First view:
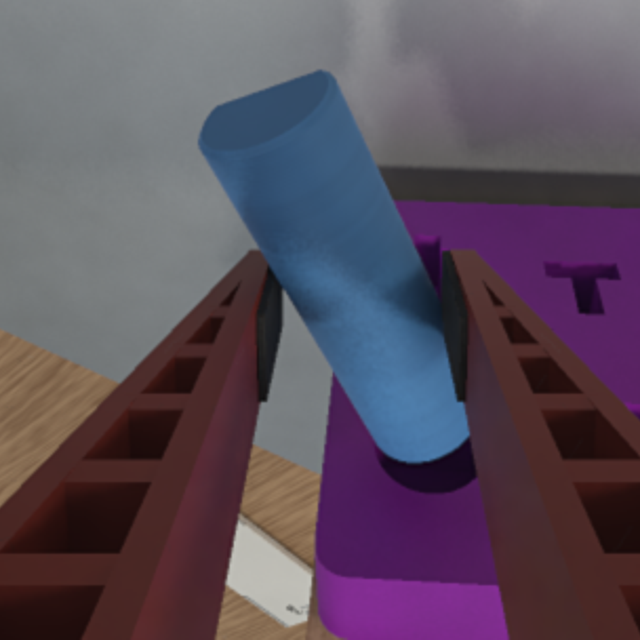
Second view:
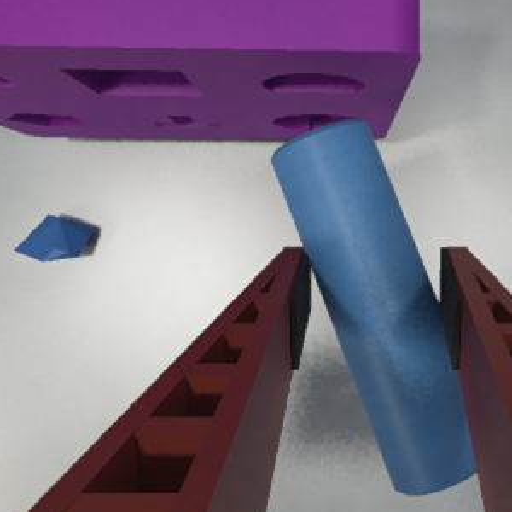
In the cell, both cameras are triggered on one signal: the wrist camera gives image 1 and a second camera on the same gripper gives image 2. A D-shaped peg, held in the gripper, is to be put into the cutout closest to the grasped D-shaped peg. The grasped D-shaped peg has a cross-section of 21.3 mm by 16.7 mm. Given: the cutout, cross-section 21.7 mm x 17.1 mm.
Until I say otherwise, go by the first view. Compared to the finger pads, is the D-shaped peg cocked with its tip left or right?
right

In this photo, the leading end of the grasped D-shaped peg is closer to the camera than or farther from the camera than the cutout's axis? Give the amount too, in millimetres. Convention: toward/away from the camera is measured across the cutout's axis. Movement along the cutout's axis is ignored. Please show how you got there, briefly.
The first view: tip at [427, 412], cutout at [430, 442]
The second view: tip at [318, 138], cutout at [313, 85]
Let g be the gap along the axis, d the offset away from the first view's camera, and s the offset to the right in the first view
s ≈ -1.0 mm
In the first view it looks 5.1 mm out along the axis: 0.6 g + 0.8 d = 5.1
In the second view it looks 10.6 mm out along the axis: 0.97 g + 0.23 d - 0.01 s = 10.6
Solving: g = 11.4 mm, d = -2.2 mm
Answer: 2.2 mm closer

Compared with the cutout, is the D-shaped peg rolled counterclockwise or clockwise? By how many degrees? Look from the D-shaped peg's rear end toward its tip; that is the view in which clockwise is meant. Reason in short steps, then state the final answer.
Across its tip, its midline runs from [377, 424] to [478, 399]
Matched to the cutout, that would run from [377, 422] to [478, 401]
So it's rolled about 3° counterclockwise
Answer: 3° counterclockwise

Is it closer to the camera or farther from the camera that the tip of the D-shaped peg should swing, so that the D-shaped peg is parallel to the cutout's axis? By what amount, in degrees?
3° closer

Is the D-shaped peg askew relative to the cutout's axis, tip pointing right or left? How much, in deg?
21° right
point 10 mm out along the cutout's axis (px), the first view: [433, 408]
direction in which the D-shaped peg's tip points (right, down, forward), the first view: [0.37, 0.78, 0.51]
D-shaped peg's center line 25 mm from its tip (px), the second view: [362, 252]
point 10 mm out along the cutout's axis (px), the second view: [312, 132]
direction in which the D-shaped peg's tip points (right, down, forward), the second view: [-0.37, -0.92, 0.12]
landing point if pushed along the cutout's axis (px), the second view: [318, 83]
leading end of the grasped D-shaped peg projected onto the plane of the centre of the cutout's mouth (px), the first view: [424, 452]
